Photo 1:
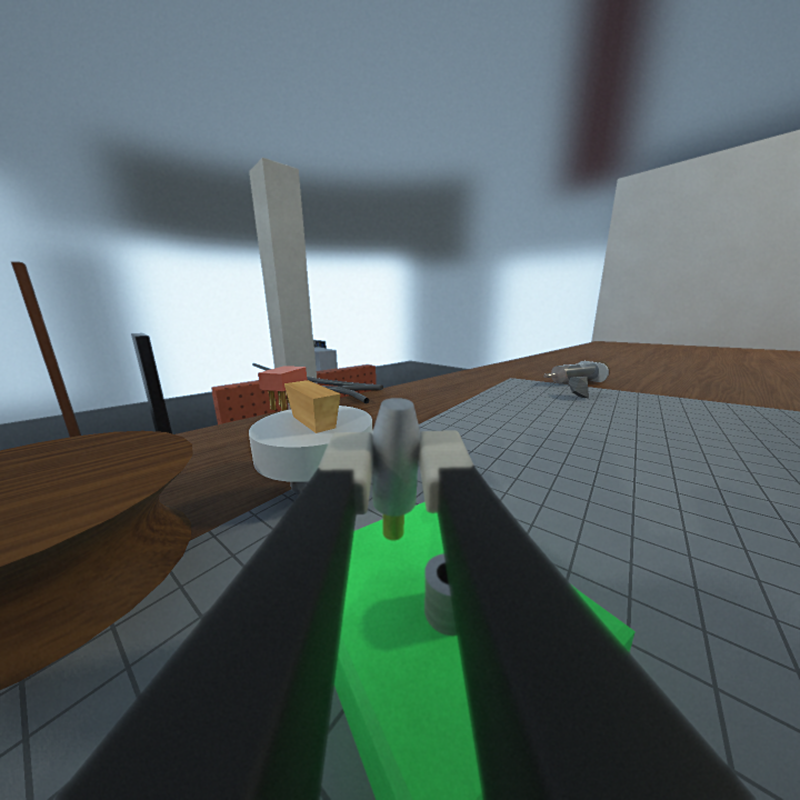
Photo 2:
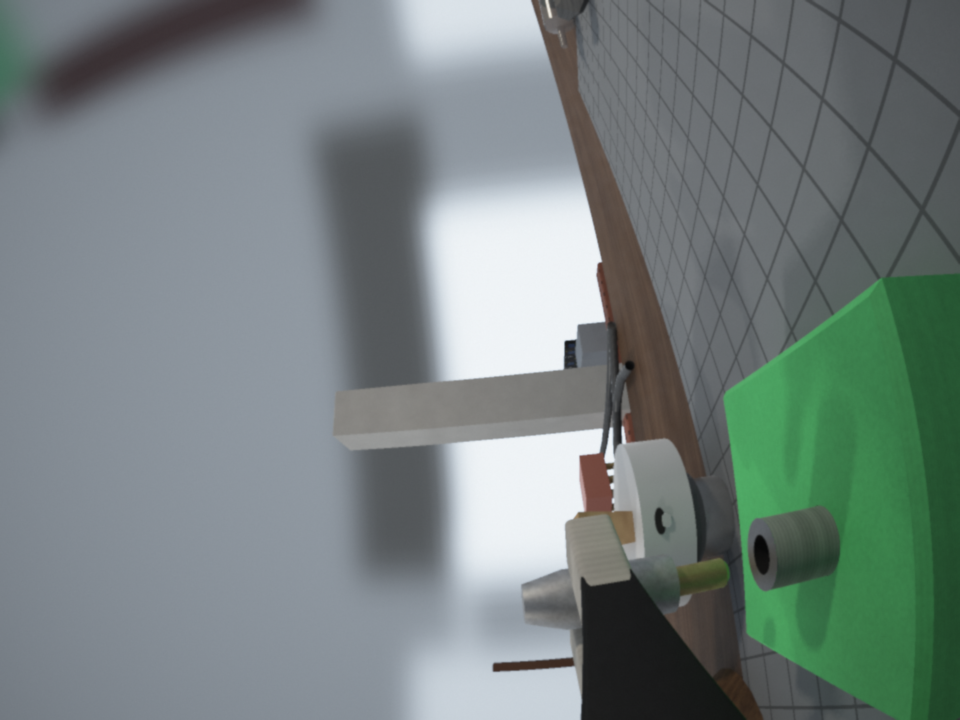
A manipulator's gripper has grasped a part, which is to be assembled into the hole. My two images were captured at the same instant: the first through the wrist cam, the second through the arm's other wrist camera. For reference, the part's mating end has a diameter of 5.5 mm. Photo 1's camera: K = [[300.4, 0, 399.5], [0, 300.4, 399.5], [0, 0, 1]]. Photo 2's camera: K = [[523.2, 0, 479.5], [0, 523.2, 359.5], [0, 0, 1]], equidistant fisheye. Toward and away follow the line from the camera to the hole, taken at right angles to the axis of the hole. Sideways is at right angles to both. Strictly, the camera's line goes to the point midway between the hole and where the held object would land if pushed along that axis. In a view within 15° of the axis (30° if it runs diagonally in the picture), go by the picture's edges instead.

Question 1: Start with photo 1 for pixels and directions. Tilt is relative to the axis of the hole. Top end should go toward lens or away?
away
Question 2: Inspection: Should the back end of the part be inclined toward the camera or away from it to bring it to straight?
The back end should be inclined 5° away from the camera.
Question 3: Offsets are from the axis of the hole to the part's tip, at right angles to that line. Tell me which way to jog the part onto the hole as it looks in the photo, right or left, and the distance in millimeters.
Right, 13.9 millimeters
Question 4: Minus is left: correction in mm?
13.9 mm
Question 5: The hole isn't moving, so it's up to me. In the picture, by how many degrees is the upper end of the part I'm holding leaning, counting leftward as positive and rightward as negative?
-3°
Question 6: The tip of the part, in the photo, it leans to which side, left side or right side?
left
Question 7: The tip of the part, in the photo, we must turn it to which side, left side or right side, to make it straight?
right
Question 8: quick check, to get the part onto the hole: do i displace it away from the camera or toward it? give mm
toward the camera, 11.1 mm
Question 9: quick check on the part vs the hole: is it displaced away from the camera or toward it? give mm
away from the camera, 11.1 mm
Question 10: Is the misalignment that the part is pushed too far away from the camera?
Yes
